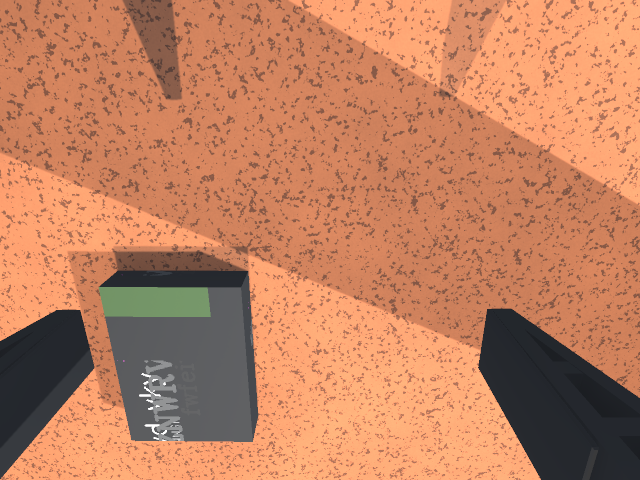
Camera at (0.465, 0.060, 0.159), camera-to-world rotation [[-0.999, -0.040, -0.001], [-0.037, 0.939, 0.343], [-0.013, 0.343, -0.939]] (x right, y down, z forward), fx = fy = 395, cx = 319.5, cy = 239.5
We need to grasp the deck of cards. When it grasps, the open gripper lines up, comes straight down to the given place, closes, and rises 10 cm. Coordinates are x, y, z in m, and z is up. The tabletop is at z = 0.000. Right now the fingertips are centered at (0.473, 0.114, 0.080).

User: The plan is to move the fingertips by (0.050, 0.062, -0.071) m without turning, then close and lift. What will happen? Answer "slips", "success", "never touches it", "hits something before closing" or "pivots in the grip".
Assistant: success

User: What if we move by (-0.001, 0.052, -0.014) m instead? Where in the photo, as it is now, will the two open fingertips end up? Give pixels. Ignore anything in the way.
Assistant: (145, 456) and (440, 457)

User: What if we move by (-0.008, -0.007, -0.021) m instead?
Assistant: (156, 275) and (487, 273)

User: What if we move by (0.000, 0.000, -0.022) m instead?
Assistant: (132, 294) and (452, 293)
